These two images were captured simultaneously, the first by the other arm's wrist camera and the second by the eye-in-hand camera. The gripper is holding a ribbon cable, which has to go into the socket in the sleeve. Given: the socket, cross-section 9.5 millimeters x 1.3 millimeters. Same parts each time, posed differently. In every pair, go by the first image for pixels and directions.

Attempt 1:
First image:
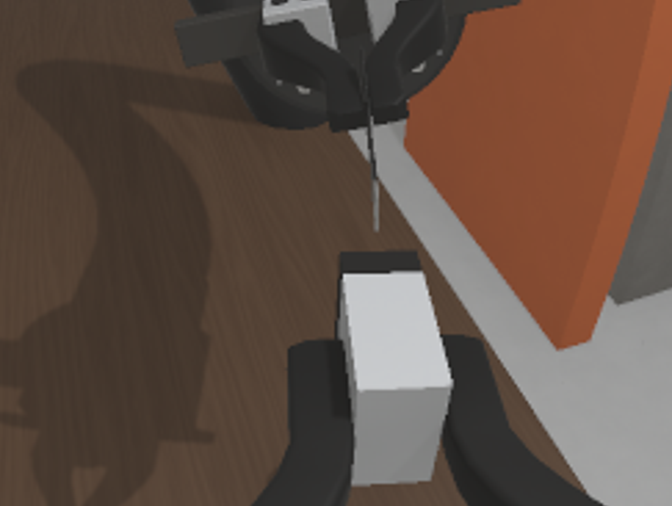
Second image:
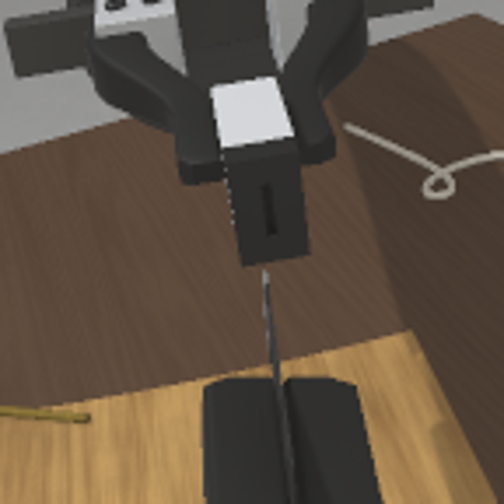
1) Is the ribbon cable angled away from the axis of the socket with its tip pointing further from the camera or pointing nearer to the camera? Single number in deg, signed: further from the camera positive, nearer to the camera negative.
13
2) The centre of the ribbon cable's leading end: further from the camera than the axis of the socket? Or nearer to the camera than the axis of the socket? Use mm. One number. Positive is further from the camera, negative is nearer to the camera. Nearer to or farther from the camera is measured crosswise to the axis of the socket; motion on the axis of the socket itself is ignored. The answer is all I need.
-0.1
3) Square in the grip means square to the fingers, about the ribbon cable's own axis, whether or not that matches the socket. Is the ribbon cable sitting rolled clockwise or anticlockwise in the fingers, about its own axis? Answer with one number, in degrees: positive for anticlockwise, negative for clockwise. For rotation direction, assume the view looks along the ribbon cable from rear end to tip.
8
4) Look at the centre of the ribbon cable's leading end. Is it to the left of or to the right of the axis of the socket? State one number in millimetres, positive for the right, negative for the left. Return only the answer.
3.3
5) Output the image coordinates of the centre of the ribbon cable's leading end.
[377, 215]
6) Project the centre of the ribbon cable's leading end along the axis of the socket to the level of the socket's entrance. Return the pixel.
[395, 297]

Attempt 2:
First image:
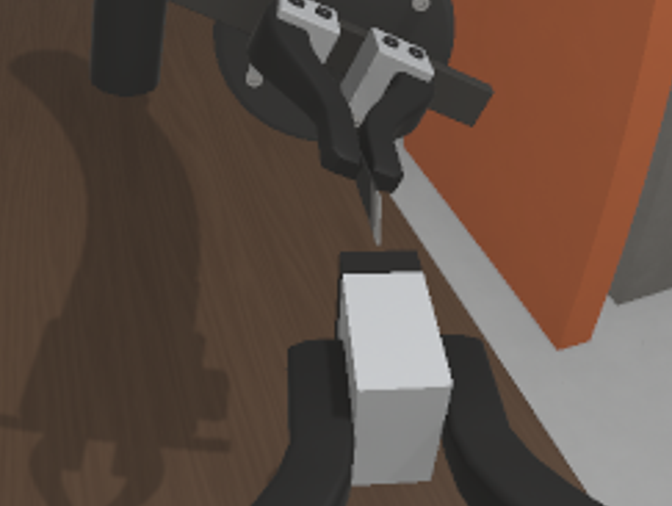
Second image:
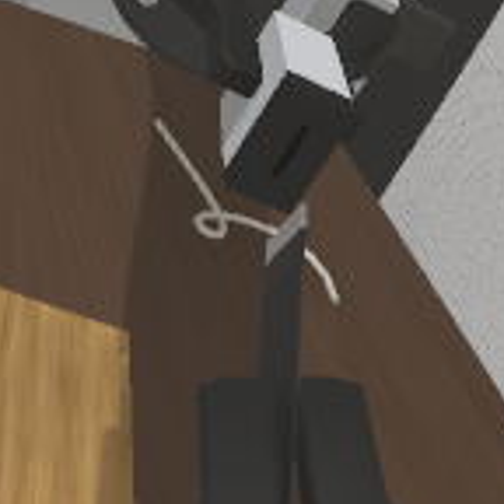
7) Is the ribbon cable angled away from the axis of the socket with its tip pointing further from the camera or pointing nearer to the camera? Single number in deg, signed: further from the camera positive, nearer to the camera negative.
-13
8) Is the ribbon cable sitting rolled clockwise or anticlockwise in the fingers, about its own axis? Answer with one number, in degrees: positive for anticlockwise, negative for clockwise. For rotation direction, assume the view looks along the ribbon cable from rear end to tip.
-24
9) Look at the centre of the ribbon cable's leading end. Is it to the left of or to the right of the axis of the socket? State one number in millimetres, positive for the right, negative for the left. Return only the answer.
3.4
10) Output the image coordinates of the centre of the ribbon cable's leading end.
[379, 222]
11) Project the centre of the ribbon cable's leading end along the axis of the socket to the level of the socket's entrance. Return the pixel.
[395, 298]

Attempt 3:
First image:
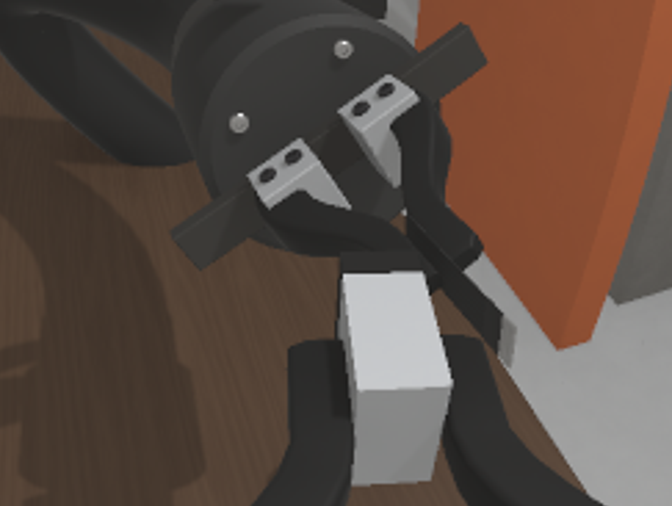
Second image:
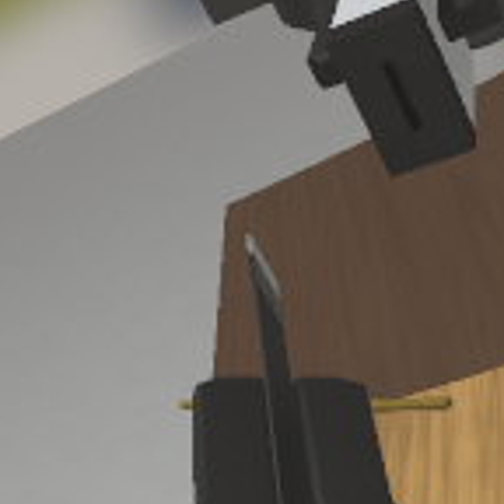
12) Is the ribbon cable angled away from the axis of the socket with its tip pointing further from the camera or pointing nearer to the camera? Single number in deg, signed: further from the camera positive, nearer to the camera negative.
-2
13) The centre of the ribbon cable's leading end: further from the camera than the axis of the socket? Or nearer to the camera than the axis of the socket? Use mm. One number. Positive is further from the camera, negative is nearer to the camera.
21.5
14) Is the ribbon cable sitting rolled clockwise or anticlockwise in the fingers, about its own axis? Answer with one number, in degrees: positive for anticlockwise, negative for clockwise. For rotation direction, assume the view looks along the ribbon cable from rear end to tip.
30
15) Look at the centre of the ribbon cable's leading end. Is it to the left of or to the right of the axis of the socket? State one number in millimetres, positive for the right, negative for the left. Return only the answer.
19.4
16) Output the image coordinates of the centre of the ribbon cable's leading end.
[513, 348]
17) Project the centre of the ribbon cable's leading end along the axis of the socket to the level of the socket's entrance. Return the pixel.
[516, 358]

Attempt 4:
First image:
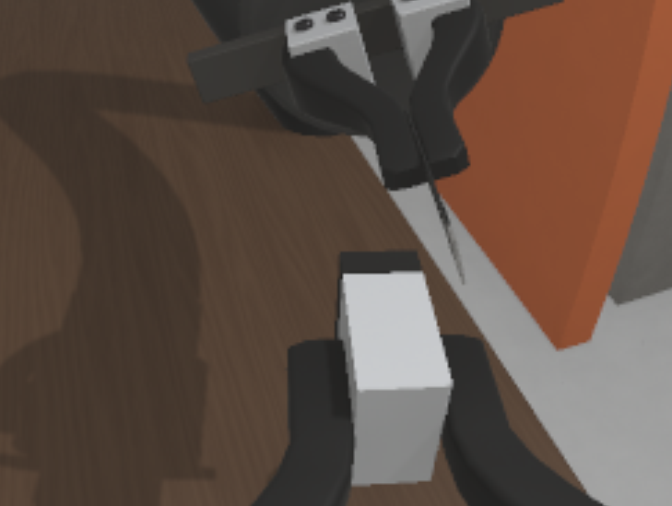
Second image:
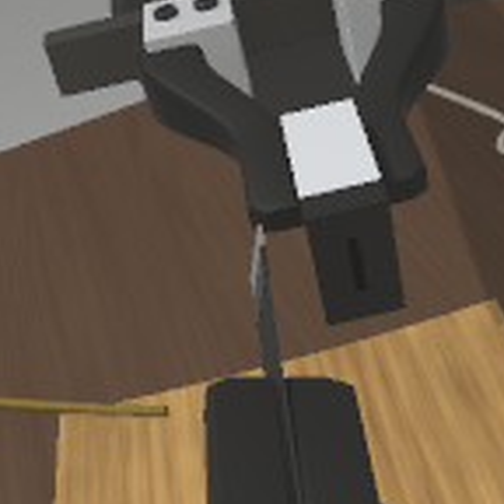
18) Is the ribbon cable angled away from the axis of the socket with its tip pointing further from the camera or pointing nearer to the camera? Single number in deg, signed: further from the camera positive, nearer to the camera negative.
0
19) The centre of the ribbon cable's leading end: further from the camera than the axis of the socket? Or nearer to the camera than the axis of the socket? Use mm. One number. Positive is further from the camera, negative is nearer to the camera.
-2.7
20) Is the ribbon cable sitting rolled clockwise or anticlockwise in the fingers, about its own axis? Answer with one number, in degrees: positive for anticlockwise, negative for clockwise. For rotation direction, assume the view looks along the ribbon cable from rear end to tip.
0
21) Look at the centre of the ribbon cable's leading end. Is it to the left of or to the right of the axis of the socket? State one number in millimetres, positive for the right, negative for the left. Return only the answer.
13.9
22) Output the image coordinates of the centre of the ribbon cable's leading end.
[459, 262]
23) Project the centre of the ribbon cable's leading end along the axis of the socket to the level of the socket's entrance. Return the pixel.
[460, 264]
